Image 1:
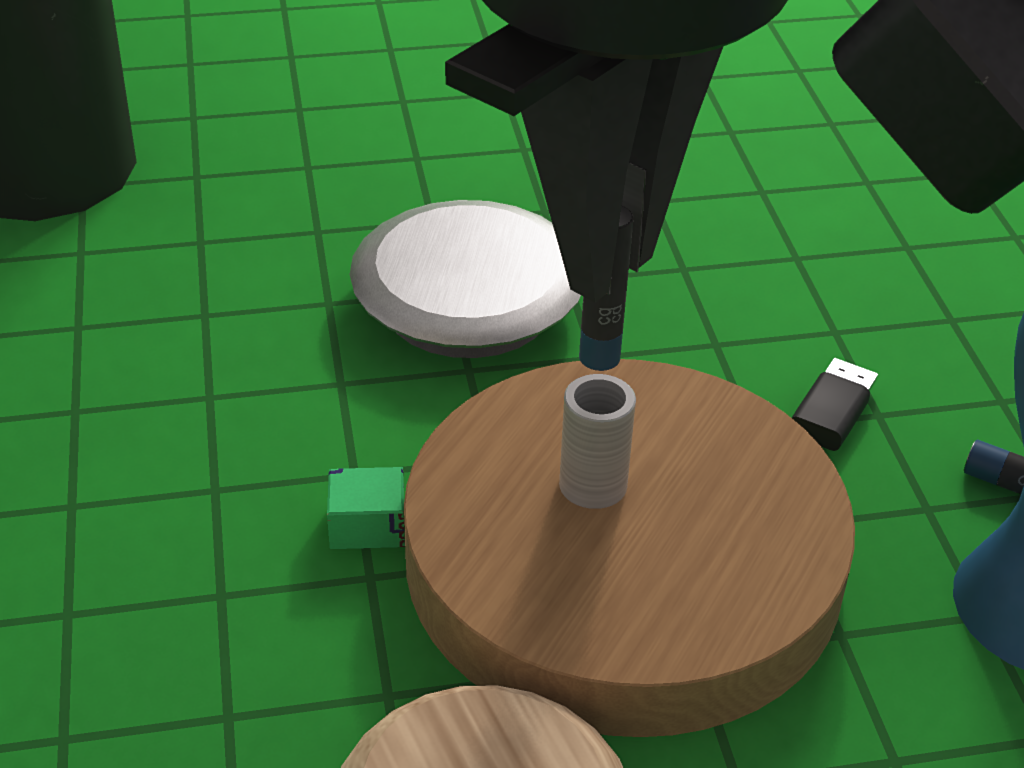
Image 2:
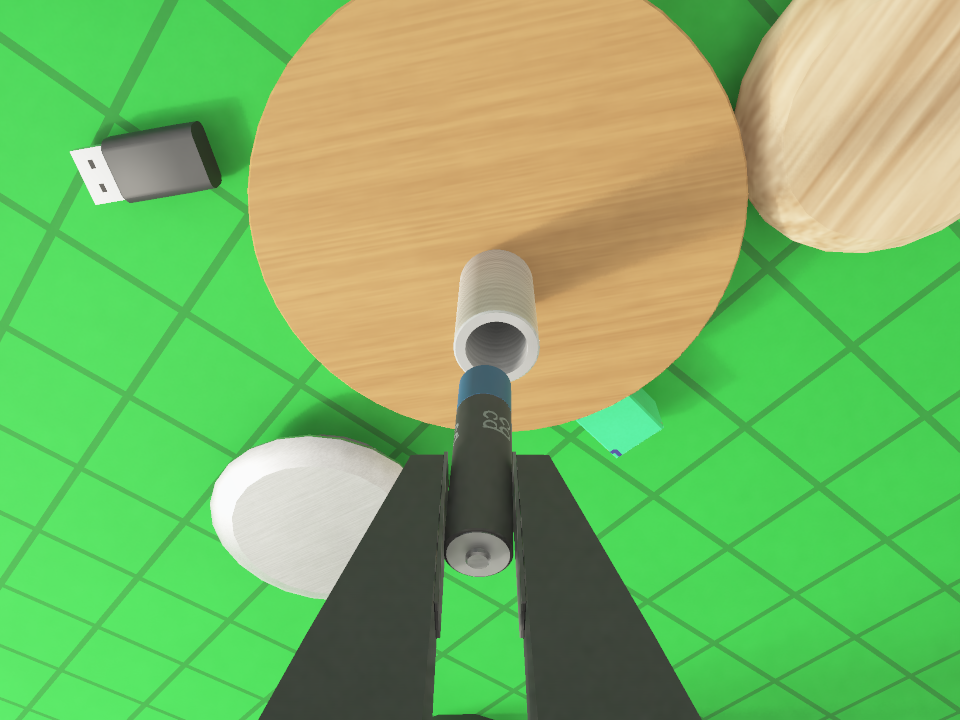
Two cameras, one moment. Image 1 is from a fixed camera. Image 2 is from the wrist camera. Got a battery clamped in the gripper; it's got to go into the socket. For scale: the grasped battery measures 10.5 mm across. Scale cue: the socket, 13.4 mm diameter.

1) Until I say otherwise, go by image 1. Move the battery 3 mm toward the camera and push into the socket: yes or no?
Yes. It's already straight, so go ahead.
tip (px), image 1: (599, 358)
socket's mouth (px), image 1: (600, 396)
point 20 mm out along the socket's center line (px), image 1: (604, 336)
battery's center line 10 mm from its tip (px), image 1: (602, 327)
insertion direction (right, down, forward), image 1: [-0.02, 0.75, 0.67]
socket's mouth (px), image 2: (496, 349)
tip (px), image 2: (485, 385)
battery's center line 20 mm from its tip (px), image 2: (482, 449)
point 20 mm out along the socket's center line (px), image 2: (496, 404)
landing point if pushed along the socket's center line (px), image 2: (485, 359)
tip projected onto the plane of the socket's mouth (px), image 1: (597, 387)
